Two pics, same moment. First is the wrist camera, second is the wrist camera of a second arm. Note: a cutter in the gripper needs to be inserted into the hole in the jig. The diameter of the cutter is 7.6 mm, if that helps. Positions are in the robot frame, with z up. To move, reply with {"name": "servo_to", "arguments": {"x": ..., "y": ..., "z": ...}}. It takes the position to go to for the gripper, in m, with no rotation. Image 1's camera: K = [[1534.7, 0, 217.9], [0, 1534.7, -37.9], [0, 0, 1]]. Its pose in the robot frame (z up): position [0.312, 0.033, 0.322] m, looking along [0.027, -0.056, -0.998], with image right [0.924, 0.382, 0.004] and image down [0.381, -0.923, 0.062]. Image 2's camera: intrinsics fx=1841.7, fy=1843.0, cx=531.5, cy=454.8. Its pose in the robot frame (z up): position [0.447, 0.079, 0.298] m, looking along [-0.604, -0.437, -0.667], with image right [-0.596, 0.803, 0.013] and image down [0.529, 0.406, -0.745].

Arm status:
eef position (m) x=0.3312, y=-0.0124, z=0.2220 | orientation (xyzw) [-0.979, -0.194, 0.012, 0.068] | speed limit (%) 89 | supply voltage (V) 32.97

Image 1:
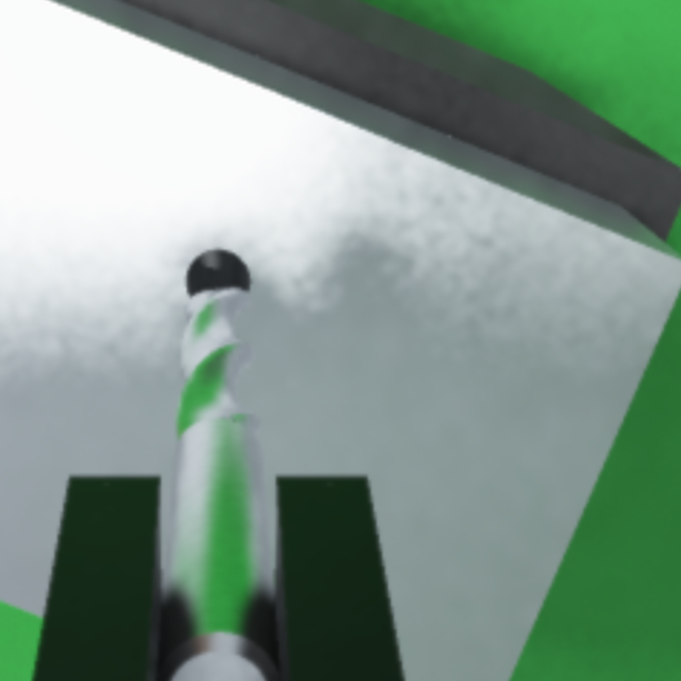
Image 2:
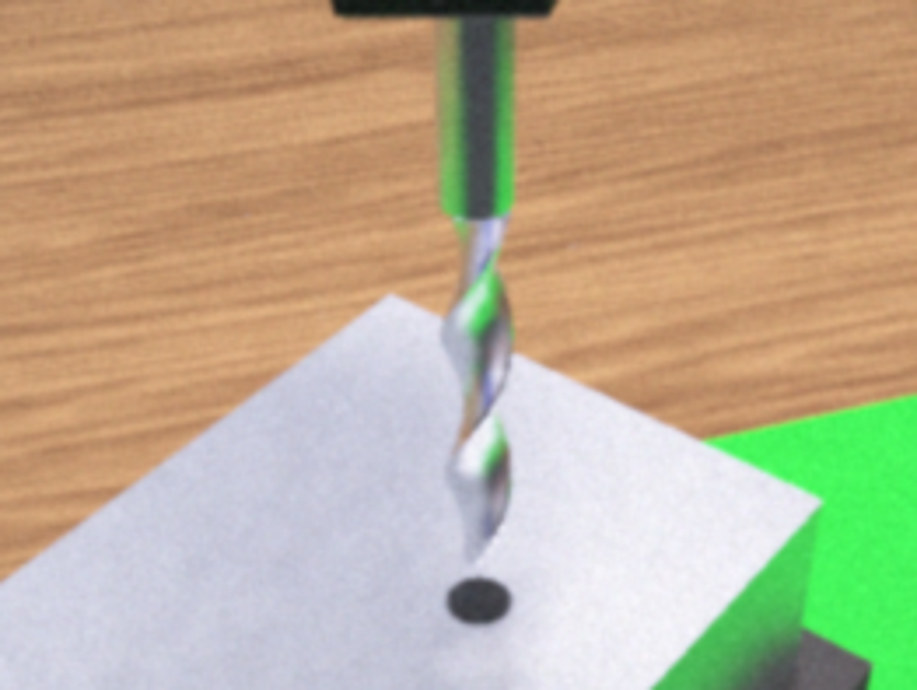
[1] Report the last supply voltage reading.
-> 32.97 V
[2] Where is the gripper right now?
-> x=0.3312, y=-0.0124, z=0.2220
